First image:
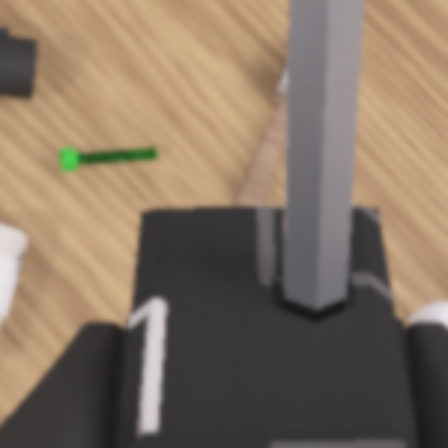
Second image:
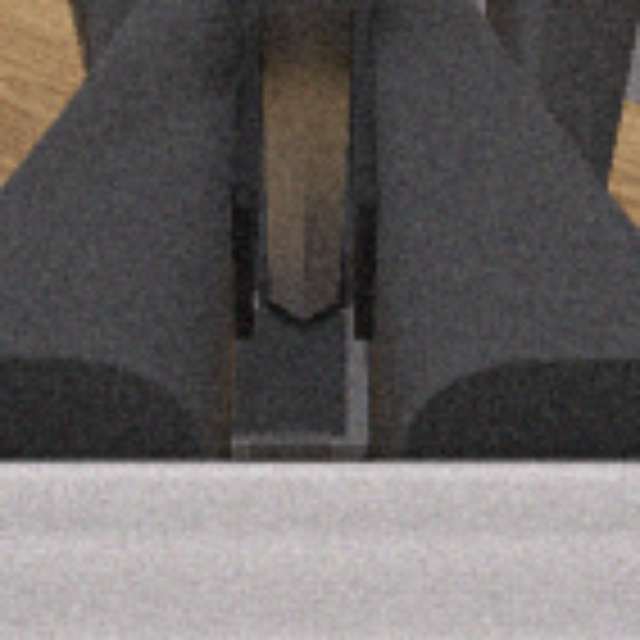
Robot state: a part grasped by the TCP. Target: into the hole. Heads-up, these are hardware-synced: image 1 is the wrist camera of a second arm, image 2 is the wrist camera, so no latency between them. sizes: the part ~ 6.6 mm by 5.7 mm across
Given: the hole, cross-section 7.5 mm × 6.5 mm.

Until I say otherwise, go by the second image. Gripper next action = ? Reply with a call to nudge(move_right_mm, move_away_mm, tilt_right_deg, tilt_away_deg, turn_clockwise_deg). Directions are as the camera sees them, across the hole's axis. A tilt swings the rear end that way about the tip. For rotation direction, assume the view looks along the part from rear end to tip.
nudge(0.1, 0.1, 0, 0, 0)
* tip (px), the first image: (314, 288)
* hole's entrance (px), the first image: (313, 290)
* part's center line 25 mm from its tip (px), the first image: (323, 58)
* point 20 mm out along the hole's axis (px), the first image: (319, 112)
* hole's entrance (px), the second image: (305, 282)
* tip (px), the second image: (304, 282)
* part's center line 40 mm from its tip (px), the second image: (306, 53)
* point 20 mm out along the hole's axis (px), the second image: (307, 180)
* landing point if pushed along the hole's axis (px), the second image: (304, 283)
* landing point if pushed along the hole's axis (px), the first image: (314, 289)
